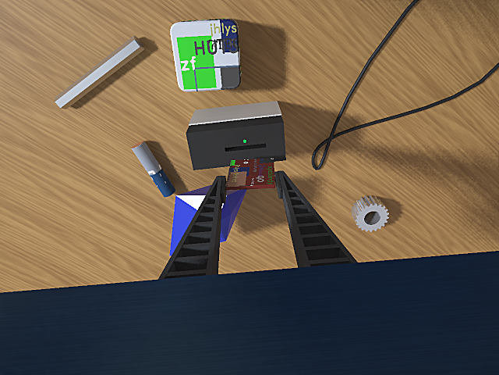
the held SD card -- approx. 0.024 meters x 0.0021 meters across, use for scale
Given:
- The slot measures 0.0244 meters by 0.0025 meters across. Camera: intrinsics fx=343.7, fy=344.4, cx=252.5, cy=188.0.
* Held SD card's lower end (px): (252, 160)
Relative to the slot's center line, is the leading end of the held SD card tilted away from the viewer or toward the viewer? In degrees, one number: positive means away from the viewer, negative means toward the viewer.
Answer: -0.2
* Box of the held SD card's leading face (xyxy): [231, 157, 273, 163]
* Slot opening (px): (245, 147)
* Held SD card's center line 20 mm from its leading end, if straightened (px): (253, 176)
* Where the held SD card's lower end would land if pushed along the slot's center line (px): (252, 153)
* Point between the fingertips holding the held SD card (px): (250, 178)
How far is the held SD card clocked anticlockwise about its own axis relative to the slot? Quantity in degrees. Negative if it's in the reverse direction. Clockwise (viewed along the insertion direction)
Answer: -2.0
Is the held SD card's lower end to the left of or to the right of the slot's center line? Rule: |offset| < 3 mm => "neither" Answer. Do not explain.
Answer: Right
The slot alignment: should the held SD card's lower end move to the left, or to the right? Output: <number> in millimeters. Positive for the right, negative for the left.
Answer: -4
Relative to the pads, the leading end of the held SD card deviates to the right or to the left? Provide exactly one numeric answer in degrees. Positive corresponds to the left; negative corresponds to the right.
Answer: -4.4
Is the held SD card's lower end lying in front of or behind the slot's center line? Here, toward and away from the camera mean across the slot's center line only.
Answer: Behind
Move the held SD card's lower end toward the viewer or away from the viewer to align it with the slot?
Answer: Toward
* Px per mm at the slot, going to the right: 1.7
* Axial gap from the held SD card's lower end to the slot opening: 11 mm
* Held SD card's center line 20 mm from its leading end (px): (251, 176)
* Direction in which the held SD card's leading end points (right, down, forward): [0.03, -0.47, 0.88]
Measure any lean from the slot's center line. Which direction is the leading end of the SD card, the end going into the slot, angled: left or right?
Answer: right
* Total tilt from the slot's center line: 3.4°
